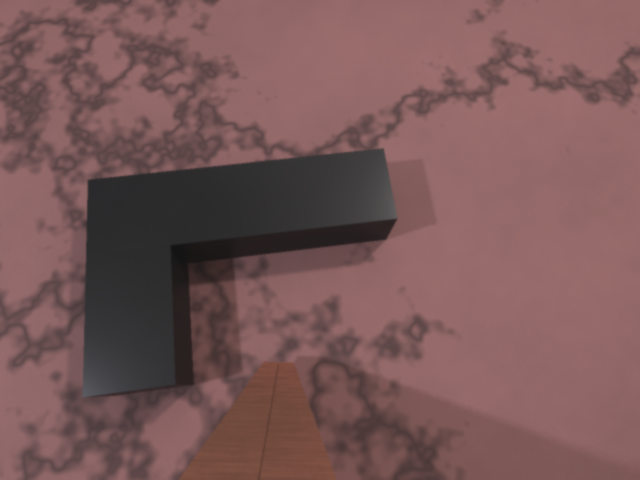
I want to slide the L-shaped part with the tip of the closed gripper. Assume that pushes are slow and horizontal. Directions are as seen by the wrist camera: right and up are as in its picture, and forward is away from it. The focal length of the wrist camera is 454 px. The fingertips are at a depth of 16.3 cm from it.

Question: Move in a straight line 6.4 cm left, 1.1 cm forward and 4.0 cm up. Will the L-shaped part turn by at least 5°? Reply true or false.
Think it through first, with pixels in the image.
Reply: The push goes from (278, 380) to (114, 265).
In the image, it goes mostly left.
The center of mass is at (216, 242).
The push's line passes below the center of mass.
Pushing left, below the center of mass, turns it clockwise.
Answer: true
